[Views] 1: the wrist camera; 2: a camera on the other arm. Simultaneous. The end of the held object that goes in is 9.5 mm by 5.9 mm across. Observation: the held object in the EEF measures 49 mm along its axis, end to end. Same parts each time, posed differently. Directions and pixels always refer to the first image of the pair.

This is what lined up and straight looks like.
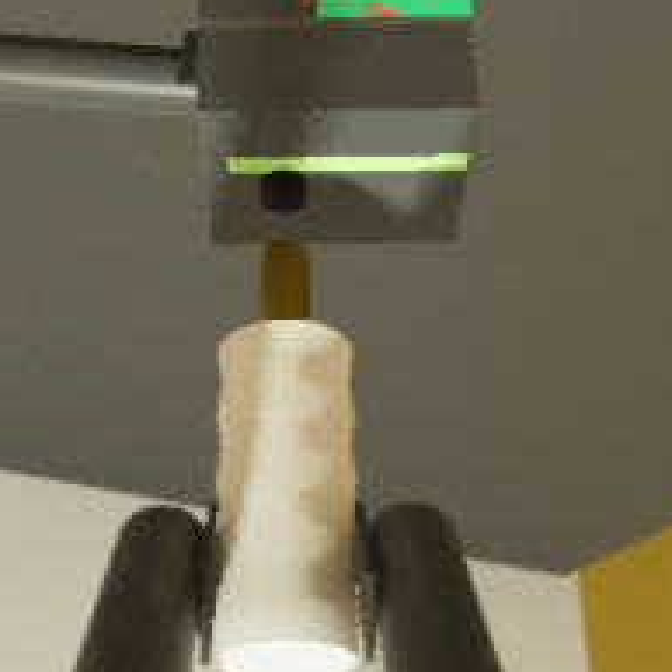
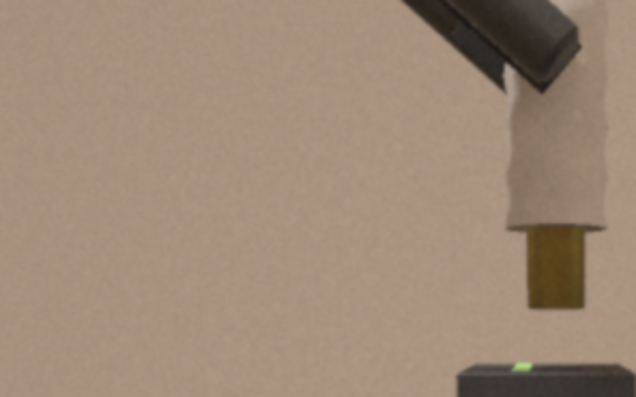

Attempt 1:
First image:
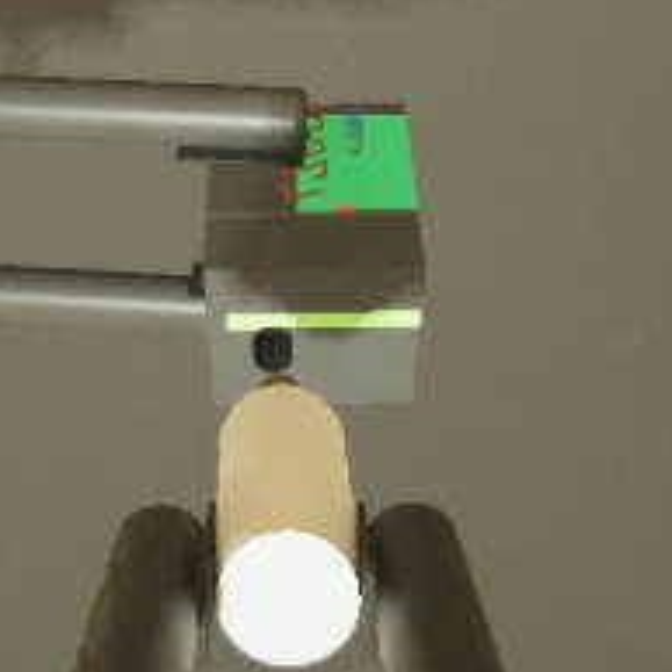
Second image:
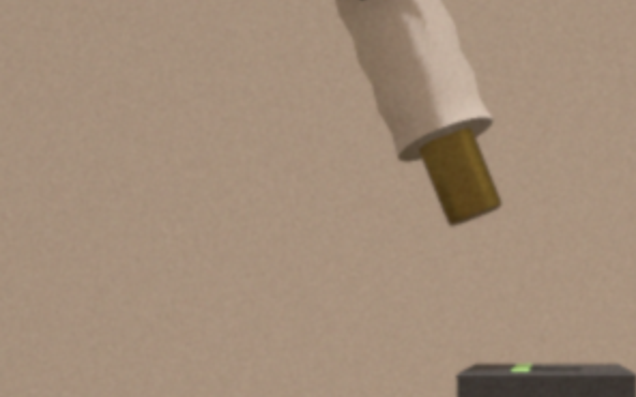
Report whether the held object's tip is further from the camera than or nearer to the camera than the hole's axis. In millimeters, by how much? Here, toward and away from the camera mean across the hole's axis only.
Nearer, 13.1 mm
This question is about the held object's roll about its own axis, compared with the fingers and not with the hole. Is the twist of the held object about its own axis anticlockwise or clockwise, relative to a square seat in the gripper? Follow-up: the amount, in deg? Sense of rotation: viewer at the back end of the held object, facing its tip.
Anticlockwise, 6°
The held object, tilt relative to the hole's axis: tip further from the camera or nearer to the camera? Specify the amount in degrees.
Further, 22°
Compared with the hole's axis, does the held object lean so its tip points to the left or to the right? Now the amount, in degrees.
0°
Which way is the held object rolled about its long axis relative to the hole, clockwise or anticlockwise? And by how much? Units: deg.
Anticlockwise, 6°
